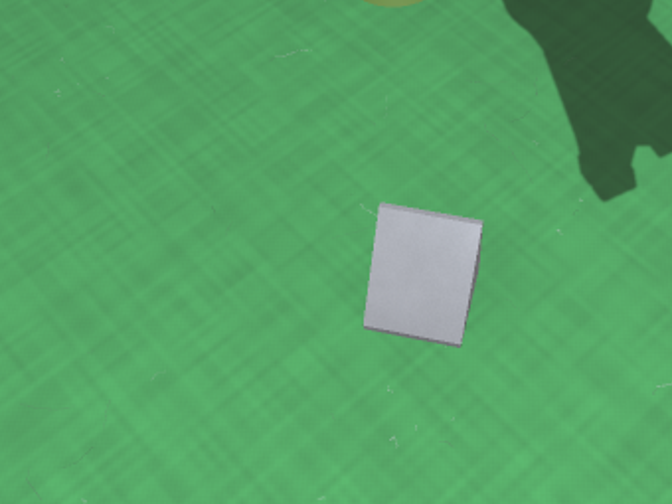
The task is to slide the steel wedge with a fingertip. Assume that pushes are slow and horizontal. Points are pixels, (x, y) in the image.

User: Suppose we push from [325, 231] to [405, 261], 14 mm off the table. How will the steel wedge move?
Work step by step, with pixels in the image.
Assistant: In the image, it goes mostly right.
The center of mass is at [424, 272].
The push's line passes through the center of mass.
Pushing right, through the center of mass, slides it with almost no turn.
Answer: It slides along with almost no turn.
